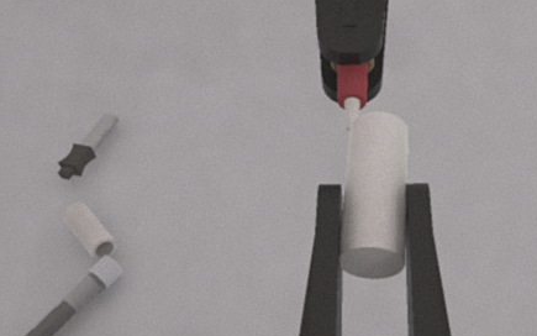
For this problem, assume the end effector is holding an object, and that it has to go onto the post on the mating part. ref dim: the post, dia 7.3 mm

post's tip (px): [351, 129]
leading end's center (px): [379, 129]
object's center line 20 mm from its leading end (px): [374, 211]
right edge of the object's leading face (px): [408, 131]
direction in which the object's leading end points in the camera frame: [0.07, -0.81, 0.58]
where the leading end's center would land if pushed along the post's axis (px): [378, 102]
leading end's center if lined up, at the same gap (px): [351, 155]
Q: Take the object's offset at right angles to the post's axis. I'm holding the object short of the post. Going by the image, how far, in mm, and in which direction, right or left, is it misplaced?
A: 5.9 mm, right
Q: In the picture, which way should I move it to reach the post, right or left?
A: left
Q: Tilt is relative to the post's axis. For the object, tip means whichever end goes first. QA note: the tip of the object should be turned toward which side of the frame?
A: Left
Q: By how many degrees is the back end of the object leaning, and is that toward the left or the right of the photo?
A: 3°, toward the left.
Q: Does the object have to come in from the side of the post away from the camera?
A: No
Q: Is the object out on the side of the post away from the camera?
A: No
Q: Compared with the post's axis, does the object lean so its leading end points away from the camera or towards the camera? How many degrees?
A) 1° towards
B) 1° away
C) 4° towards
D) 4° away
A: D
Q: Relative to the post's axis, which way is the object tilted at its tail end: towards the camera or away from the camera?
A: towards
